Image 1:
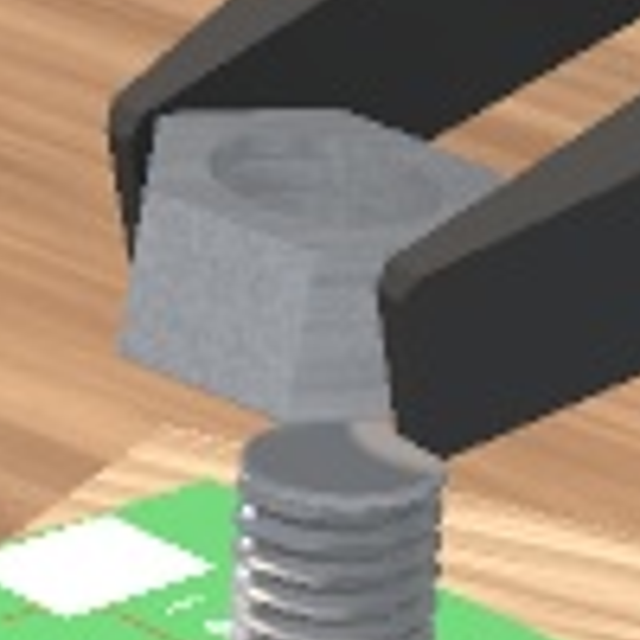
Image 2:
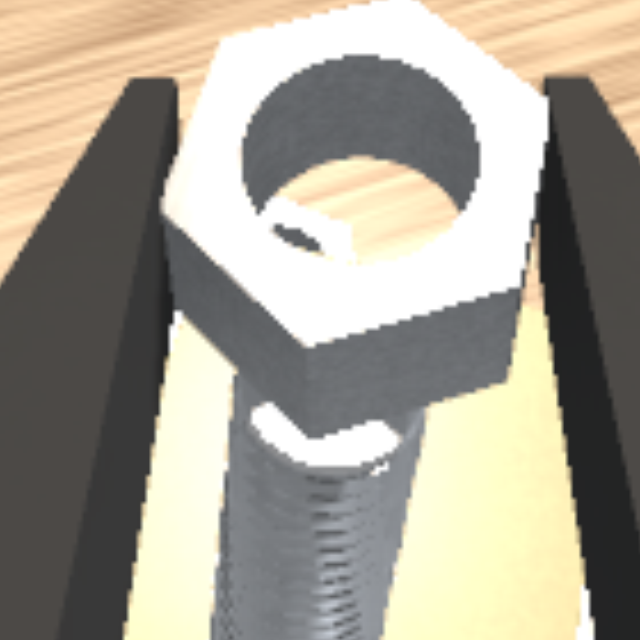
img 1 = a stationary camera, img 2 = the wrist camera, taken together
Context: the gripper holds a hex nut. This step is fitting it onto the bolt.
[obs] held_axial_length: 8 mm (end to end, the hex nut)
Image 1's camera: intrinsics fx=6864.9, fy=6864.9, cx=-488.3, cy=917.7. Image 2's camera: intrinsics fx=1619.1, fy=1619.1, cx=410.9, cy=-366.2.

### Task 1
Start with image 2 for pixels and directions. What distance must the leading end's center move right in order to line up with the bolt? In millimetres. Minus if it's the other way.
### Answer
-0.5

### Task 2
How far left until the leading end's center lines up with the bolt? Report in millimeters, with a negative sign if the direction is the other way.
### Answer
0.5

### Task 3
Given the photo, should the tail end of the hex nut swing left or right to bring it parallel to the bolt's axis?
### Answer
Right

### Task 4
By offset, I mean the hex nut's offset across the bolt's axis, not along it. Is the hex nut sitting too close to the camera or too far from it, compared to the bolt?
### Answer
Too far

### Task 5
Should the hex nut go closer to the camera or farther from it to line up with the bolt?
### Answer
Closer

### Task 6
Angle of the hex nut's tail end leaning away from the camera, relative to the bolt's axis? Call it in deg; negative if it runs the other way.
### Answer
-5.1

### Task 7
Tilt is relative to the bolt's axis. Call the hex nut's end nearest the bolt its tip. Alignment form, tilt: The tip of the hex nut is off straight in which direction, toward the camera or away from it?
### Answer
The tip is off straight by 5.1° away from the camera.

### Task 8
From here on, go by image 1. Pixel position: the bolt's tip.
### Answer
(341, 456)

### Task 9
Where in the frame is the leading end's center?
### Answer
(293, 348)

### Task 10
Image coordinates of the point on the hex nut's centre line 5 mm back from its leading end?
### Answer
(312, 249)

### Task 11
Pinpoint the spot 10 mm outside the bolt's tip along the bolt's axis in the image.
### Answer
(353, 256)

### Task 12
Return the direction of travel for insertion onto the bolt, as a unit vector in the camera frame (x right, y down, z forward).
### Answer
[0.00, 0.89, 0.45]

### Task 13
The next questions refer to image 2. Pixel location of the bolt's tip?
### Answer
(333, 375)

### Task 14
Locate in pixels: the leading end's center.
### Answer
(360, 256)

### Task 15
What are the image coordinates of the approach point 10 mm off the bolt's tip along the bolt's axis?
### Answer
(351, 249)

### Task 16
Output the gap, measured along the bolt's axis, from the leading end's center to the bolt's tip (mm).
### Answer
5.8

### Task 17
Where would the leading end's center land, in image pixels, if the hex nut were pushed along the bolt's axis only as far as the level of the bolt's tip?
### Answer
(349, 326)

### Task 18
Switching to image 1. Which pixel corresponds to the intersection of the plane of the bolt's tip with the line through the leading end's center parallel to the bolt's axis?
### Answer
(287, 463)
